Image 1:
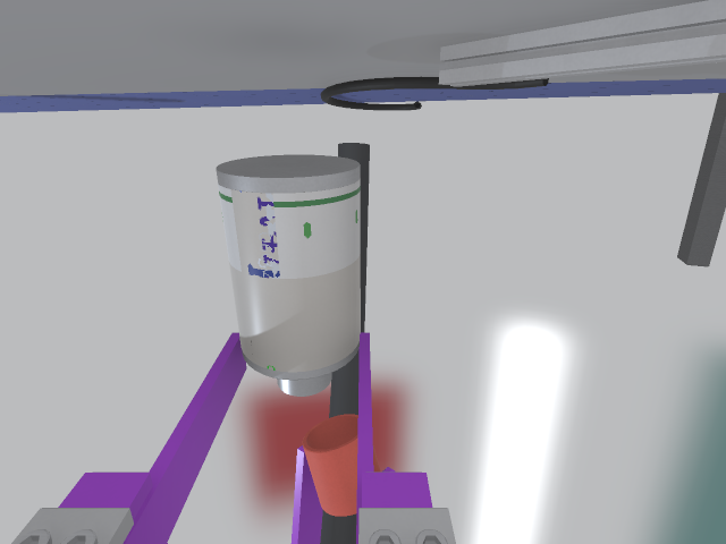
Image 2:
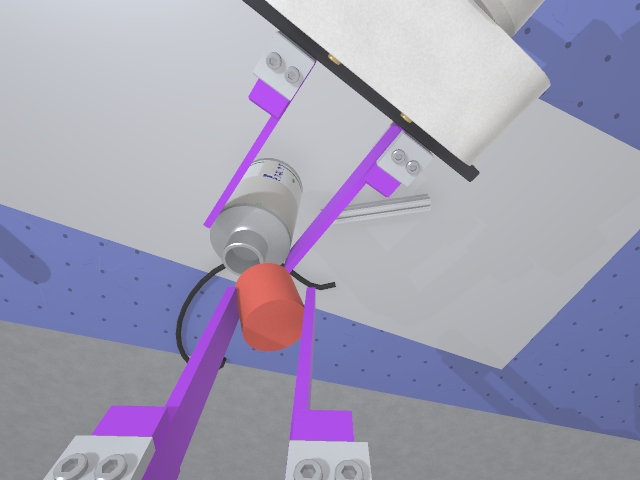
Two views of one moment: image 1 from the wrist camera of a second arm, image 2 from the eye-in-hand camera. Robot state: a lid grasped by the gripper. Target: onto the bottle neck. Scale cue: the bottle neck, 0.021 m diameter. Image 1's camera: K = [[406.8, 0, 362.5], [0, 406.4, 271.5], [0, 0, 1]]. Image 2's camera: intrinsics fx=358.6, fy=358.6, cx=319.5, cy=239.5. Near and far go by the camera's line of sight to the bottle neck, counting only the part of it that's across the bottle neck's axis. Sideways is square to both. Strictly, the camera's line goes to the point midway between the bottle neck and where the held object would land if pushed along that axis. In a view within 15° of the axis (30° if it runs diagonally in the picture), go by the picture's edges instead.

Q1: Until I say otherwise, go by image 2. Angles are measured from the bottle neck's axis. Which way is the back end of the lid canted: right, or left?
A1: It's canted right.
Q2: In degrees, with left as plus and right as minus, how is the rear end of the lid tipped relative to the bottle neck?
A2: -18.5°
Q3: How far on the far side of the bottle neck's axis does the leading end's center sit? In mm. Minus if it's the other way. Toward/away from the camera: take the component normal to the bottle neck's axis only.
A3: -5
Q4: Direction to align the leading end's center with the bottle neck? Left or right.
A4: Left
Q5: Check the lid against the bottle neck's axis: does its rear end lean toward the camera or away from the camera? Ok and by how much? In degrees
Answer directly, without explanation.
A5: Toward, 11.6°
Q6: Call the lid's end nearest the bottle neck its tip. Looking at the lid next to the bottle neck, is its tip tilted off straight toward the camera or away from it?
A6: Its tip is tilted off away from the camera.
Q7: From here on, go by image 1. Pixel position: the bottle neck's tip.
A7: (304, 378)
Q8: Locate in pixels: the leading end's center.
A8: (334, 431)
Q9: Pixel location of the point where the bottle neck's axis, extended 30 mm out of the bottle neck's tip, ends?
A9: (308, 436)
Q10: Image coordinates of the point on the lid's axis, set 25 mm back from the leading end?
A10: (351, 488)
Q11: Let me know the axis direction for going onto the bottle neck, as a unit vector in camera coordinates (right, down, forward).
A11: [0.00, -0.91, -0.40]
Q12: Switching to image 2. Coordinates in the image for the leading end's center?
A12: (264, 287)
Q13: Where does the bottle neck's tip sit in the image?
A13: (242, 261)
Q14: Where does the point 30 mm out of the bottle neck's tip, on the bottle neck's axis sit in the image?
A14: (225, 304)
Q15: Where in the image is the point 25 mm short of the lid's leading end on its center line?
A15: (275, 324)
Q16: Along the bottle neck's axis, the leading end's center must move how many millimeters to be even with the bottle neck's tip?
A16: 19 mm
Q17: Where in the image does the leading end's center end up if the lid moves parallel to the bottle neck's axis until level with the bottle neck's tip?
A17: (271, 261)
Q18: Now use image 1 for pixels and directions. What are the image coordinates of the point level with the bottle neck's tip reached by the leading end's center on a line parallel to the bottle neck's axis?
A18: (333, 393)
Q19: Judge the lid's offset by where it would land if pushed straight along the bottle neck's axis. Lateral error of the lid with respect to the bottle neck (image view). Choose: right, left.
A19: Right
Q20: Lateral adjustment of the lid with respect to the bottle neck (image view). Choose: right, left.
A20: Left
